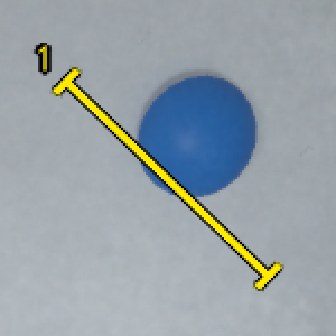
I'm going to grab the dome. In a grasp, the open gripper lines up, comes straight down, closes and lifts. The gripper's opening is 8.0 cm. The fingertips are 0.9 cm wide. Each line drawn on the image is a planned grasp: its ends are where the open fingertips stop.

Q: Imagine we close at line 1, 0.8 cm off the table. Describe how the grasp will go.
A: It slips out of the fingers as they lift.
